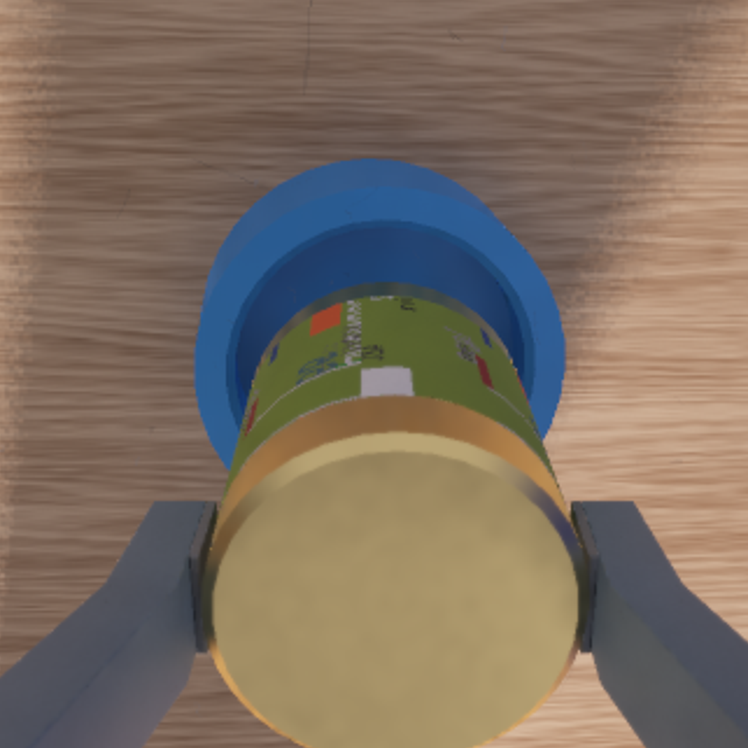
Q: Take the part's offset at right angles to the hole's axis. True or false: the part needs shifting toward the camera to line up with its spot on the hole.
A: True
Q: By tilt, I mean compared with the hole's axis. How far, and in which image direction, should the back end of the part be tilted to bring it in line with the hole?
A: 5° to the right
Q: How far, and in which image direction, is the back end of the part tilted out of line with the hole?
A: 5° to the left
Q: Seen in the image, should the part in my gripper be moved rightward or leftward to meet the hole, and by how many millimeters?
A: Rightward, 1 mm
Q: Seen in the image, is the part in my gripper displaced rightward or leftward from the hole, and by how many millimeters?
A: Leftward, 1 mm
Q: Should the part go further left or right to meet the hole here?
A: right
